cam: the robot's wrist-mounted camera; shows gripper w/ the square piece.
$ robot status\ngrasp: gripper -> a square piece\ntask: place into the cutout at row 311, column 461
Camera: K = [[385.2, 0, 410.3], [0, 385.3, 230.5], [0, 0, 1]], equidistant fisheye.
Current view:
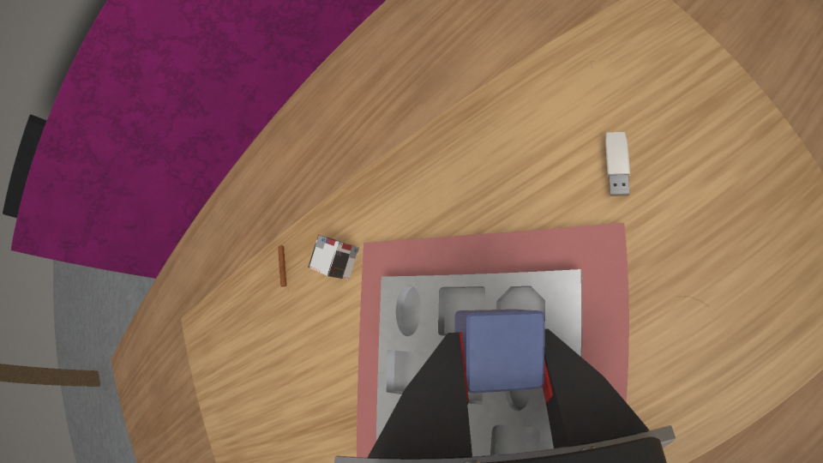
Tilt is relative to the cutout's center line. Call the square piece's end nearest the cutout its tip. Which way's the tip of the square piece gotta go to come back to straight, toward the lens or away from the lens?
Toward
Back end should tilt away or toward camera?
away
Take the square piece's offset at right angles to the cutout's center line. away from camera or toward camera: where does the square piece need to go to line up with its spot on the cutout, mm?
away from camera, 28 mm
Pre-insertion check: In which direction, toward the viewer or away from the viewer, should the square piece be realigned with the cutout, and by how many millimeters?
Away from the viewer, 28 mm
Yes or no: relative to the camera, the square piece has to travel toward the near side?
No
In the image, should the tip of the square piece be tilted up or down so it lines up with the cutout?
down
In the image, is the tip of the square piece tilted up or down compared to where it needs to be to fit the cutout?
up
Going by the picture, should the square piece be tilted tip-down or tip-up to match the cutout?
tip-down
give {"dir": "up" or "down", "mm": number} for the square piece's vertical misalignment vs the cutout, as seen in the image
{"dir": "down", "mm": 16}
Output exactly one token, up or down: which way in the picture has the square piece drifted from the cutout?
down
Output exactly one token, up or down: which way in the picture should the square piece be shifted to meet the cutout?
up
